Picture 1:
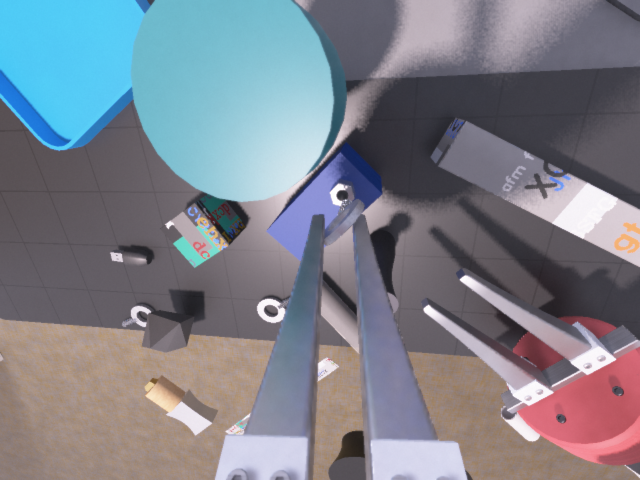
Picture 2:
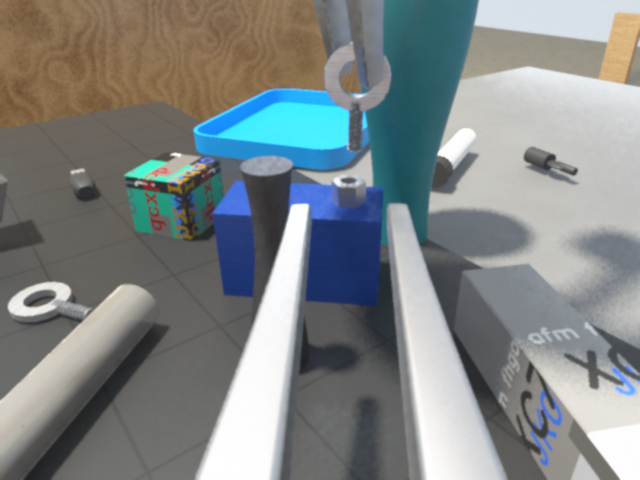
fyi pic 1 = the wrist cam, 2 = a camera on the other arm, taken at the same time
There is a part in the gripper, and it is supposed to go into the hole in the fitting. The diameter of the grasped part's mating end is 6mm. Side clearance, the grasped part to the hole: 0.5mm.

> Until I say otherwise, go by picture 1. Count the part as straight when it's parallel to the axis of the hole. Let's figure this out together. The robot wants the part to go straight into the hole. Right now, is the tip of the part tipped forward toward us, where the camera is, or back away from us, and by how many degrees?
Back away from us, 2 degrees.
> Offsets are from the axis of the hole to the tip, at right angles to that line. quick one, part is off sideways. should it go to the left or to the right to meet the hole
to the left
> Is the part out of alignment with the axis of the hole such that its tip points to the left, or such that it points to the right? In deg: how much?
1 deg right
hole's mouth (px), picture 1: (342, 195)
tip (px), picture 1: (347, 204)
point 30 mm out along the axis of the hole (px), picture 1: (336, 214)
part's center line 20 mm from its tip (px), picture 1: (343, 216)
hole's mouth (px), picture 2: (348, 180)
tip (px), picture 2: (354, 149)
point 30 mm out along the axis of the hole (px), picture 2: (349, 107)
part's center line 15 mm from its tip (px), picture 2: (356, 111)
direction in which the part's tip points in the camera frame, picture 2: [0.00, 0.88, 0.48]
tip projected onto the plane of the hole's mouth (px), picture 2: (354, 183)
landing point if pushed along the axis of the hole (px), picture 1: (349, 196)
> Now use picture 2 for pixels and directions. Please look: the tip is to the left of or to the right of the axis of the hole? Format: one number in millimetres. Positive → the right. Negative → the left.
2.3
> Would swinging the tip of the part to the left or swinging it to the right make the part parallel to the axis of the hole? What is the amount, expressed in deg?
1 deg right
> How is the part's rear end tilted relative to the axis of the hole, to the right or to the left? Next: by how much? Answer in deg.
1 deg right
